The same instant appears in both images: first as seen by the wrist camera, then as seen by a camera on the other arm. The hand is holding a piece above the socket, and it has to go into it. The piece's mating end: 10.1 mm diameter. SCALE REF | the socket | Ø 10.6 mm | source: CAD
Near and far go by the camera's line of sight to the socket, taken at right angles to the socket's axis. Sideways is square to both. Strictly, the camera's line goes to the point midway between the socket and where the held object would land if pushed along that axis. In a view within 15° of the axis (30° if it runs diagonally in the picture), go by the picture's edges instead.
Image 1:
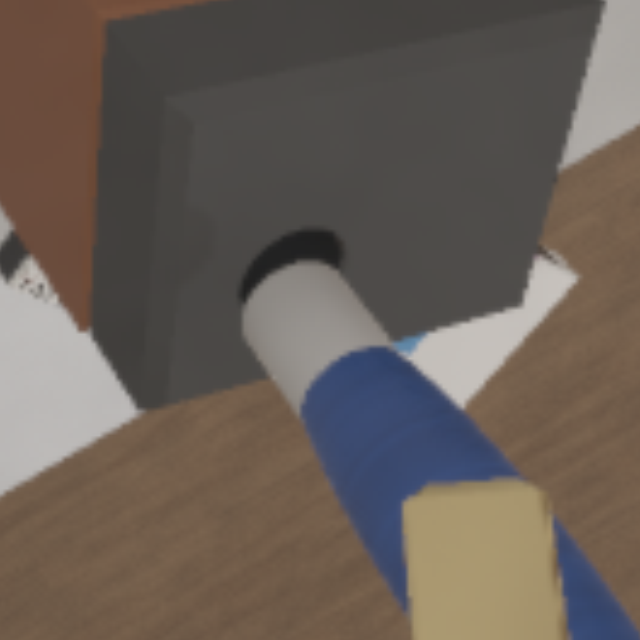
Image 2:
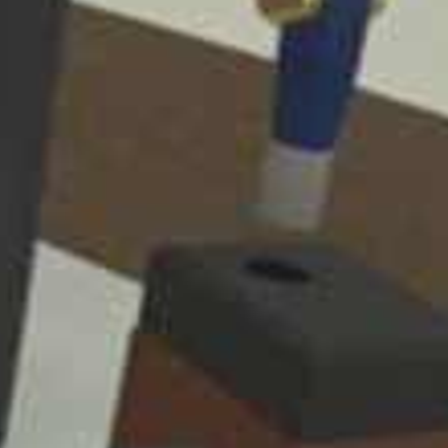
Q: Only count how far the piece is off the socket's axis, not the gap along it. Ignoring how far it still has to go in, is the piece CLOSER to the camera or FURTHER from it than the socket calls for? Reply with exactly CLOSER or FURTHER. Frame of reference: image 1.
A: CLOSER
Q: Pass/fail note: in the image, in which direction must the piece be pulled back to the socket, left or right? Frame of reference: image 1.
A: Right
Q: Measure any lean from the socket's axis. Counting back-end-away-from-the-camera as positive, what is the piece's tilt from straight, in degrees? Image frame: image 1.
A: -3 degrees
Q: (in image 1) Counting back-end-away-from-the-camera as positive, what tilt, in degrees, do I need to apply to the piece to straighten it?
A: 3 degrees
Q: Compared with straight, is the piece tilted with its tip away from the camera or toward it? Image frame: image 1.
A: It's tilted with its tip away from the camera.
